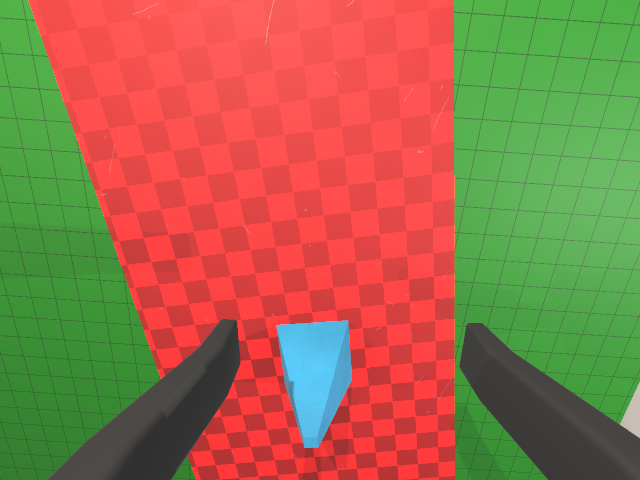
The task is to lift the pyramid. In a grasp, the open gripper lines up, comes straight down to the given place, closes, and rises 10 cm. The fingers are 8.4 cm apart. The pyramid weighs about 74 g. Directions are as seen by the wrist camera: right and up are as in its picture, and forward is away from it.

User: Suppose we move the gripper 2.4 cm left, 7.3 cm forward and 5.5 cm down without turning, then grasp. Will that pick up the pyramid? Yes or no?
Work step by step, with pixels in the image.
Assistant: Open fingertips: (231, 391) and (367, 393)
Their height above the table: 4.7 cm
Way in: clear.
The fingers overlap it by 2.7 cm from their tips.
Width at the pads: 2.4 cm
Once gripped, the pads press on it about 20° from head-on.
Weight: about 74 g
Center of mass: (314, 372), 0.5 cm horizontally from the middle of where it's gripped
The pads can hold that.
Answer: Yes

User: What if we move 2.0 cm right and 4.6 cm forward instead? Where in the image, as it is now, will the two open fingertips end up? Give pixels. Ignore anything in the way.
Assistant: (299, 313) and (459, 316)

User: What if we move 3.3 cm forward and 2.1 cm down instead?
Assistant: (256, 362) and (430, 365)

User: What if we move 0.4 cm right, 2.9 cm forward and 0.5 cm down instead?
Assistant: (264, 332) and (442, 334)

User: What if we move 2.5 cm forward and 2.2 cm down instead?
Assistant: (253, 371) and (436, 374)
